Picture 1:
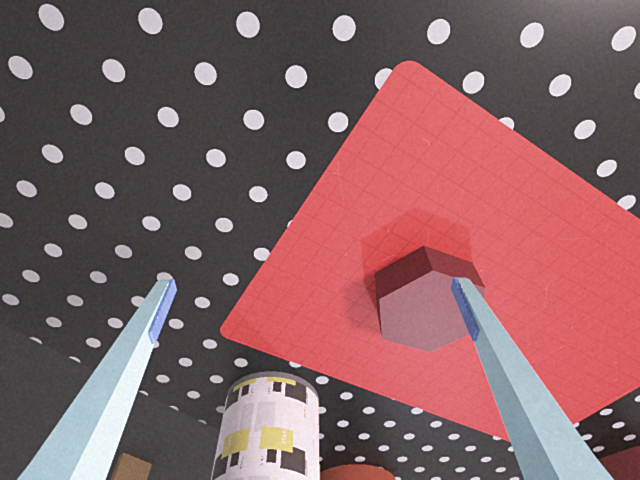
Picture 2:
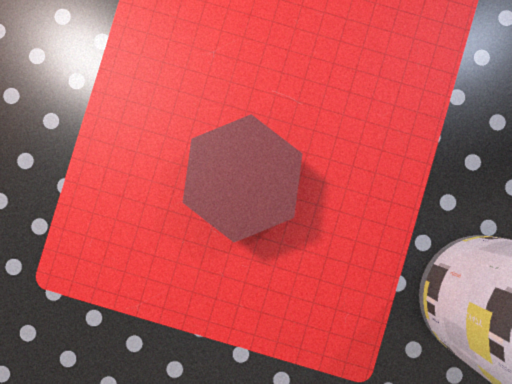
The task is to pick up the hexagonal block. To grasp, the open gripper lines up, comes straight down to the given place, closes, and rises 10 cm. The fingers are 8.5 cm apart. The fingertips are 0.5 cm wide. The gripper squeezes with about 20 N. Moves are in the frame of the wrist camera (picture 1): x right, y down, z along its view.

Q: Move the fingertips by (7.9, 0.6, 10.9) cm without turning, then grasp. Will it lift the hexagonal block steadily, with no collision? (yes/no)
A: no

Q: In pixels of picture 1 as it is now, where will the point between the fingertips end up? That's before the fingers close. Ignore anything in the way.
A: (453, 273)

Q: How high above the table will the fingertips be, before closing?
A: 1.6 cm
